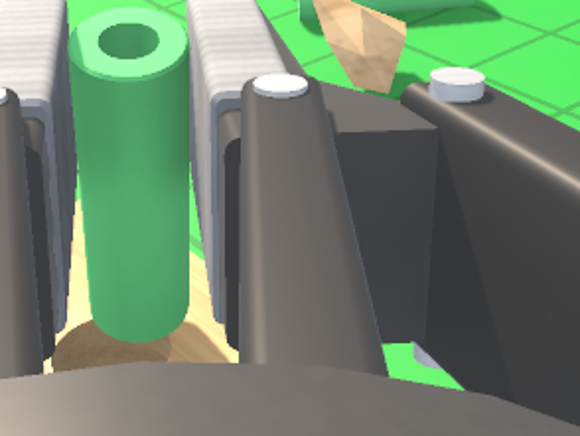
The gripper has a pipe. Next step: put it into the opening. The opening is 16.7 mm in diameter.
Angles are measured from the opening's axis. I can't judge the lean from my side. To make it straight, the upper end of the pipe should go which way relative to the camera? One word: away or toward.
away

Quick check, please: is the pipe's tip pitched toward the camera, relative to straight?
No

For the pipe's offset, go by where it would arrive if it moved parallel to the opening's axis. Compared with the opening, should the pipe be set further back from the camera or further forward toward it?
Further forward

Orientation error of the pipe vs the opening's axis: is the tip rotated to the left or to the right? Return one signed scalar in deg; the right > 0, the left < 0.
-3.9

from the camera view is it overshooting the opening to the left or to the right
to the right
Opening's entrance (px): x=111, y=351
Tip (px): x=139, y=302
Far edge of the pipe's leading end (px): x=133, y=265
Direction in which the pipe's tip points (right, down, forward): [0.00, 0.75, 0.66]
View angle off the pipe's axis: 40.0°
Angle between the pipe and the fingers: 70.4°
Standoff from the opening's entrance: 5 mm
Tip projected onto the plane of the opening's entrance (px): x=143, y=330
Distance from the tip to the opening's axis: 6 mm
